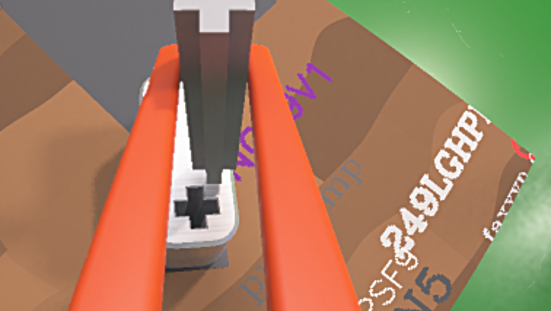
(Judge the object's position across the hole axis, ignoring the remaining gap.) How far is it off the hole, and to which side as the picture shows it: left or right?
1 mm to the right
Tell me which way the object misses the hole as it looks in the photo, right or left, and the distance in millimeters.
Right, 1 millimeter
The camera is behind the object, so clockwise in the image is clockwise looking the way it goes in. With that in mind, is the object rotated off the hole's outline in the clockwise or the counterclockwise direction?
It's rotated off in the clockwise direction.
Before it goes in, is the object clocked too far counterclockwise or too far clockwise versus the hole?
clockwise
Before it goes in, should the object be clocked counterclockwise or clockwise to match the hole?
counterclockwise
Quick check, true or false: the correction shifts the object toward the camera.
True
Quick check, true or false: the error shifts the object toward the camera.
False
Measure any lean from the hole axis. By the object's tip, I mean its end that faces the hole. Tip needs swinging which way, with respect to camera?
Toward the camera.
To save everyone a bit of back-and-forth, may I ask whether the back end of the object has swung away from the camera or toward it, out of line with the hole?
Toward
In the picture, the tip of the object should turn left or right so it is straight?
left
